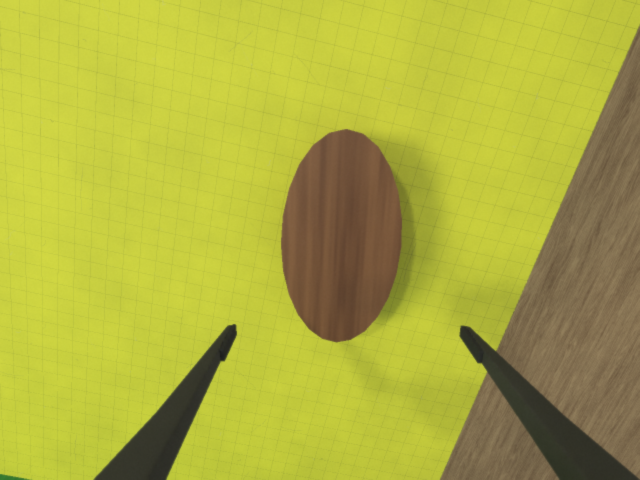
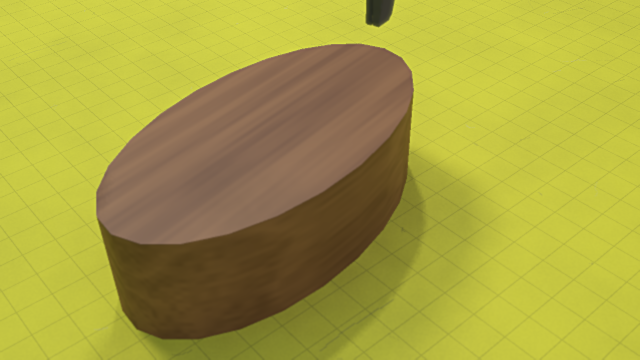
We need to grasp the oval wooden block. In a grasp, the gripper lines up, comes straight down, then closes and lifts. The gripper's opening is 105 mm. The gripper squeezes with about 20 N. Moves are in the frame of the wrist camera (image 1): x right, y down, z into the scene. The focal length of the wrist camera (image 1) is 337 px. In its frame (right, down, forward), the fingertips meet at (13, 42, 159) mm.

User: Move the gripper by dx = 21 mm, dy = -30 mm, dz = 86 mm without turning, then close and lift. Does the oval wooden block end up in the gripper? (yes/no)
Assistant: no
